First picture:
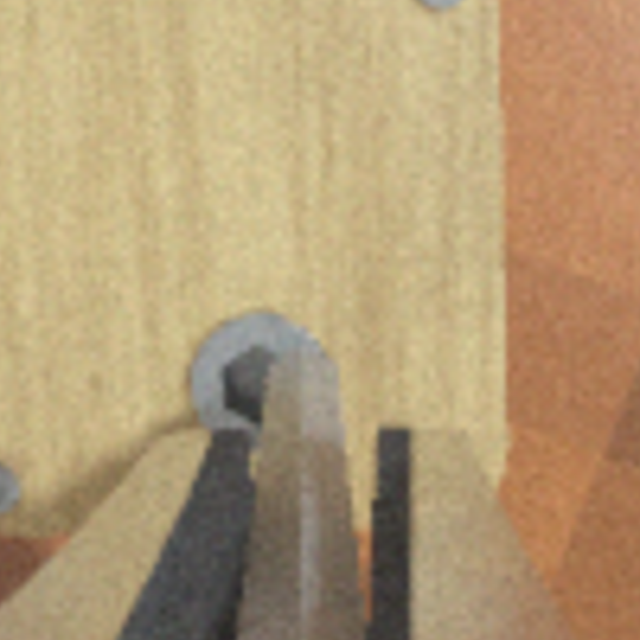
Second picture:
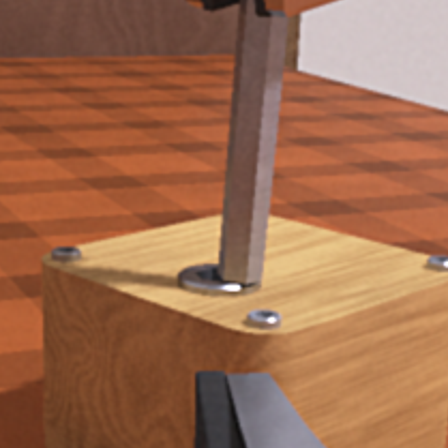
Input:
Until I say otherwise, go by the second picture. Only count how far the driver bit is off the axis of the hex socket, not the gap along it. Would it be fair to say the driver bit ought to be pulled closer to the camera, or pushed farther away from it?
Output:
pushed
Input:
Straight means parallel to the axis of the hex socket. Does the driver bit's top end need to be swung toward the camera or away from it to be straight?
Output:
The top end needs to be swung away from the camera.
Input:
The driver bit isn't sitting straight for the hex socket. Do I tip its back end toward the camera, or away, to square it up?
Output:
Away
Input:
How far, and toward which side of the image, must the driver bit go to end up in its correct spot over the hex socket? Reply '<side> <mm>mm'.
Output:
left 4mm
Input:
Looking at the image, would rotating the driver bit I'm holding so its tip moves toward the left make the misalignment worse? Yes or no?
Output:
Yes
